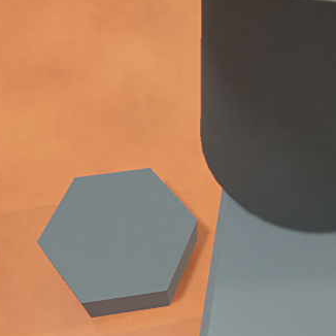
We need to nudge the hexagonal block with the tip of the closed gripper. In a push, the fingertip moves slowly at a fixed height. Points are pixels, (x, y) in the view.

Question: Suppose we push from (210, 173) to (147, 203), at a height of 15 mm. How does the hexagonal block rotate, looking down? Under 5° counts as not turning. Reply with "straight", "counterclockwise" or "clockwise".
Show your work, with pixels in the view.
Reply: In the view, it goes mostly left.
The center of mass is at (121, 240).
The push's line passes above the center of mass.
Pushing left, above the center of mass, turns it counterclockwise.
Answer: counterclockwise
